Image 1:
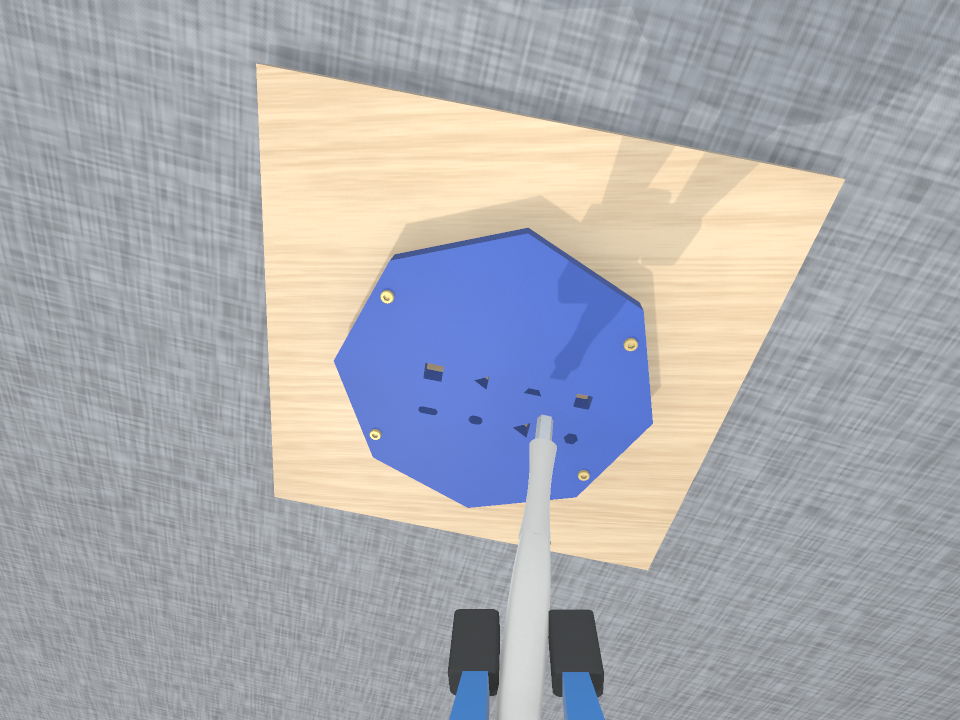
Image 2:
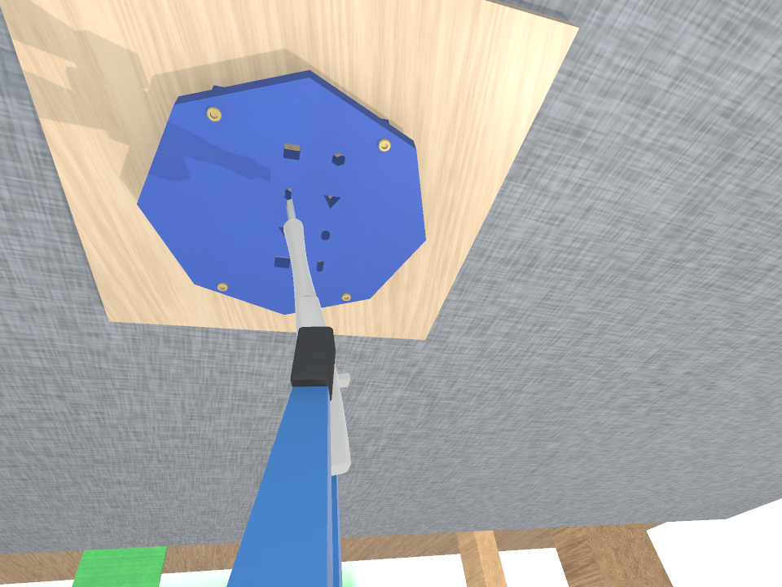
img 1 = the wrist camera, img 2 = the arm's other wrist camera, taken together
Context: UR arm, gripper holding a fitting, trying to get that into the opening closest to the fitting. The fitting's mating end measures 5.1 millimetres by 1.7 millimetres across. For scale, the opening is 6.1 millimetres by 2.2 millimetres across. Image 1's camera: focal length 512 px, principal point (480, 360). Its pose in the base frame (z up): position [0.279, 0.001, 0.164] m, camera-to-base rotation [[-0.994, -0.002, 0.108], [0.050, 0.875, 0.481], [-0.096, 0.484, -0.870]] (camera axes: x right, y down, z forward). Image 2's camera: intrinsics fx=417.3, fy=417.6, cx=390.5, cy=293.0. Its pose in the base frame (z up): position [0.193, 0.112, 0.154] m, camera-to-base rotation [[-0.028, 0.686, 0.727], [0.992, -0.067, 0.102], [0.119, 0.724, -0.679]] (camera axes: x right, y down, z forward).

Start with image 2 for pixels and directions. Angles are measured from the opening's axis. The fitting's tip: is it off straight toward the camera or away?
Toward, by 3°.

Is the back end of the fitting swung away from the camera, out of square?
Yes

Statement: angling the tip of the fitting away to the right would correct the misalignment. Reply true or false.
true

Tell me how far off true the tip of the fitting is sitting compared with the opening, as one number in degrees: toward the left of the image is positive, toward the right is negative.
9°

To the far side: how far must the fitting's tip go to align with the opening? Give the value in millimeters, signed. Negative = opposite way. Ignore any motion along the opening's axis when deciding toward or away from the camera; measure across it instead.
4.3

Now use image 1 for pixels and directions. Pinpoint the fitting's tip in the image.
(545, 417)

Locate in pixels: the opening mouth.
(533, 391)

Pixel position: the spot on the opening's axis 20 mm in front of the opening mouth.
(532, 428)

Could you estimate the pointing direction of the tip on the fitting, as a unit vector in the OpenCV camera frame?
[0.17, -0.60, 0.78]

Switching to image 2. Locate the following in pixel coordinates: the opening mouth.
(288, 194)

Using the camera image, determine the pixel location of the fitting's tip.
(289, 204)

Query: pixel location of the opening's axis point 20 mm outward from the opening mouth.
(285, 228)

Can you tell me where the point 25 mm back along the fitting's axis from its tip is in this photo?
(298, 256)

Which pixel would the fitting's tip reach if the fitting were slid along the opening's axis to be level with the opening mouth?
(290, 184)

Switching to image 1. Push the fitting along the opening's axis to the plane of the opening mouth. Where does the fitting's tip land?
(545, 395)

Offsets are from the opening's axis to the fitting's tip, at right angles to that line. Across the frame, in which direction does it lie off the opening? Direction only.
right

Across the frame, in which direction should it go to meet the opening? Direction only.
left
